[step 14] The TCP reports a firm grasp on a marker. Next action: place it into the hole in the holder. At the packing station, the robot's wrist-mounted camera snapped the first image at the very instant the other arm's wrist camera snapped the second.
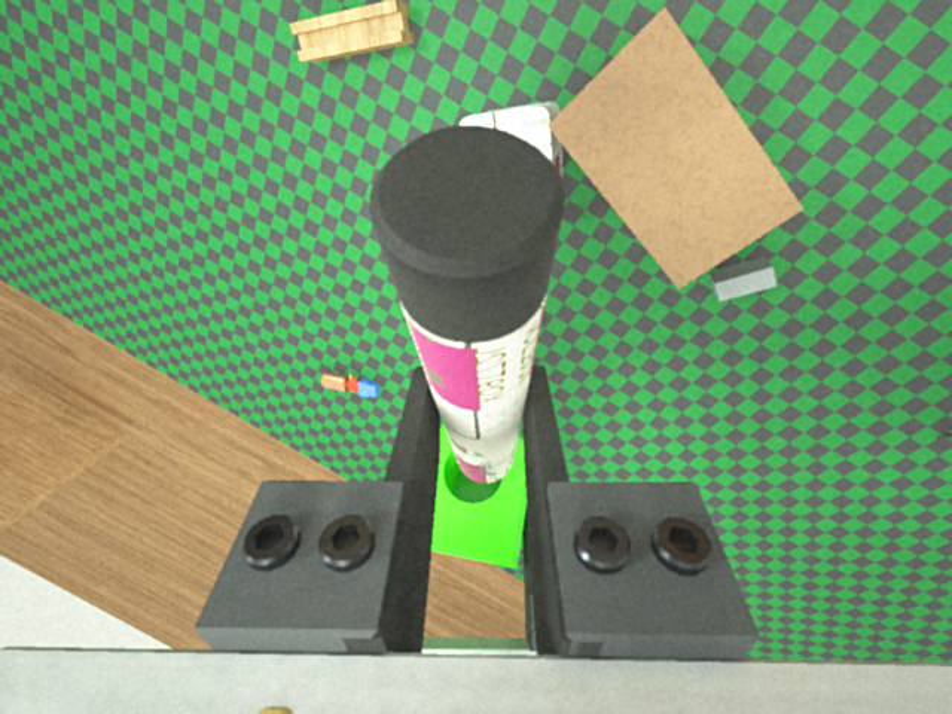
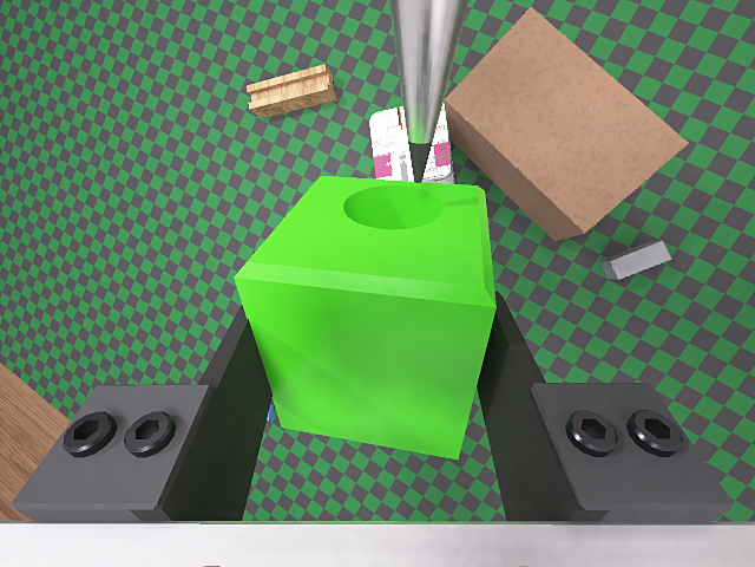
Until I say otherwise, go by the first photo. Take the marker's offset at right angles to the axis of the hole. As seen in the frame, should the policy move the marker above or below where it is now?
Above
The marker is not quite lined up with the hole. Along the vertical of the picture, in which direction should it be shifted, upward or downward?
Upward
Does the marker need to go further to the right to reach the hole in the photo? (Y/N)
N
